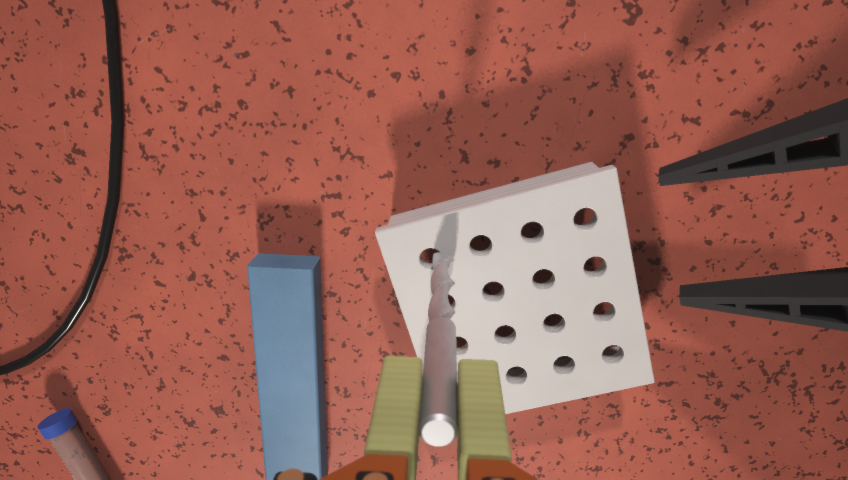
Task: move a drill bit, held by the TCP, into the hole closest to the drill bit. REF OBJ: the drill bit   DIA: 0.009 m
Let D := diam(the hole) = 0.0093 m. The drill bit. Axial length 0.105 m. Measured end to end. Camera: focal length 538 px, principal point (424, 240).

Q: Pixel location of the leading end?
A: (443, 257)

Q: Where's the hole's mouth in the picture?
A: (430, 258)

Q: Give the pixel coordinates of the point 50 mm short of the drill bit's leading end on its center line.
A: (441, 316)

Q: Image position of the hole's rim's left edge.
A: (419, 258)

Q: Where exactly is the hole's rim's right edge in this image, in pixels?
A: (441, 259)

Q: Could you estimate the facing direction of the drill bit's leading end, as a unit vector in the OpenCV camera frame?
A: [0.05, -0.34, 0.94]

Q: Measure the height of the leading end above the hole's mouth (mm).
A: 1.2 mm

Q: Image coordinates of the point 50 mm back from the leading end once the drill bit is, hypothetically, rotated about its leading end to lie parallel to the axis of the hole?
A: (441, 316)

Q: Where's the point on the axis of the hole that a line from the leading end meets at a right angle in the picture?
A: (430, 259)

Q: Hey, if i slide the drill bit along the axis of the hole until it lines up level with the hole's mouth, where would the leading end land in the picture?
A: (443, 256)

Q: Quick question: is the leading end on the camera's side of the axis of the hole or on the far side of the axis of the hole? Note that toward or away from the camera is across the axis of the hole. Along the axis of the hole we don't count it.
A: Camera's side

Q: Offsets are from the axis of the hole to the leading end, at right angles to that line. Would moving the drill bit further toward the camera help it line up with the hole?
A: No

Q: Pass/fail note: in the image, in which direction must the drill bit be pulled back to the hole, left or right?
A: Left

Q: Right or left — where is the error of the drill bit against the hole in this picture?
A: Right
